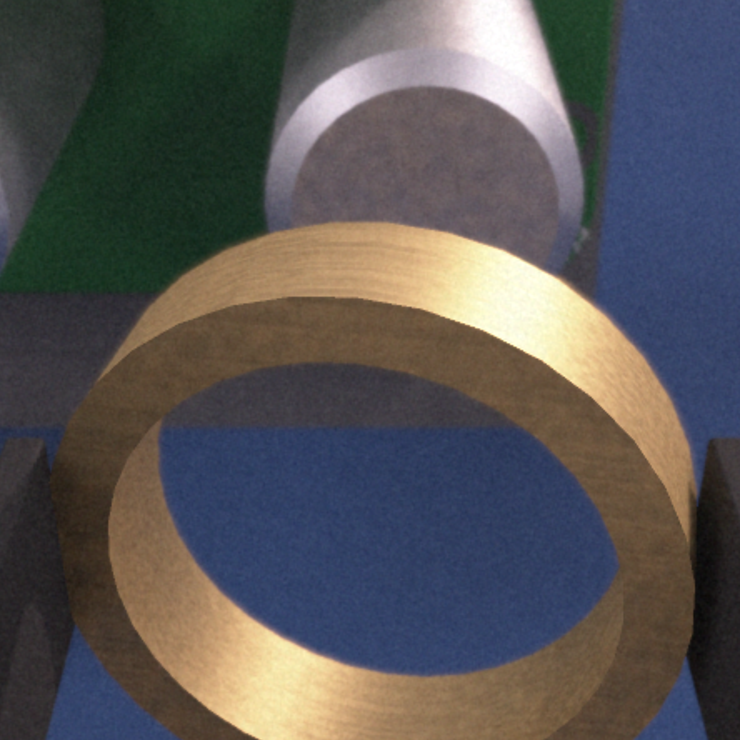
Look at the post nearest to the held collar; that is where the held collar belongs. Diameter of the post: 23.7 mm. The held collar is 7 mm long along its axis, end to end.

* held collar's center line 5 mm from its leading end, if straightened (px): (389, 558)
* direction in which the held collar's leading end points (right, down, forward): [0.20, -0.57, 0.80]
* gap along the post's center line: 37.0 mm
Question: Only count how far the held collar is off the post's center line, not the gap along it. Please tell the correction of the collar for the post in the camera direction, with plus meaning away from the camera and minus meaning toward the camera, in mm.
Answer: +1.4 mm
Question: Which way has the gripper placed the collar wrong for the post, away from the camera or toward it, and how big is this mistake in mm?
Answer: Toward the camera, 1.4 mm.
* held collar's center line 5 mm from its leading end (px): (369, 557)
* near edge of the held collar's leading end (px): (373, 219)
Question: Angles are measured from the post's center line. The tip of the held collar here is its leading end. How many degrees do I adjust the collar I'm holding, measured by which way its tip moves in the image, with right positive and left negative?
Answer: -11°
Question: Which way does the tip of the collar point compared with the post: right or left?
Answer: Right
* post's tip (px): (424, 217)
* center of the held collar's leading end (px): (388, 497)
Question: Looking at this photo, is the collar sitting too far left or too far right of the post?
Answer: It's sitting too far left.
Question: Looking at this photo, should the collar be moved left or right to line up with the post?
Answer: It should be moved right.
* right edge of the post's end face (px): (559, 211)
